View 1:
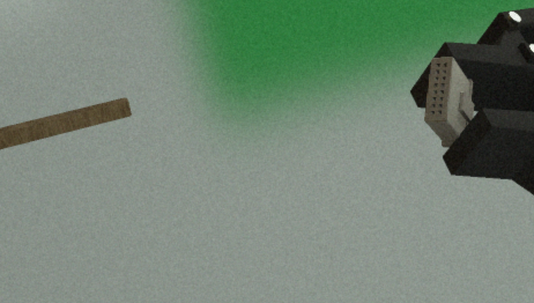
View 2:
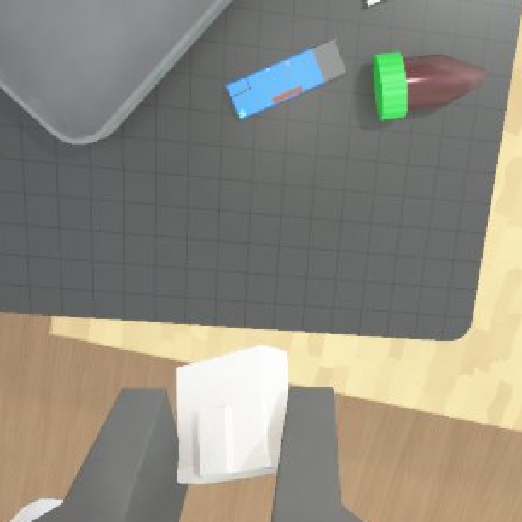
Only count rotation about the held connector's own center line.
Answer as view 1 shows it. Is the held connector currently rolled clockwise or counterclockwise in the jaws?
clockwise

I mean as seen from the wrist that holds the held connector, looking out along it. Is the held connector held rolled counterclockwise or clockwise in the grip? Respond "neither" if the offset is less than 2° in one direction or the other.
counterclockwise
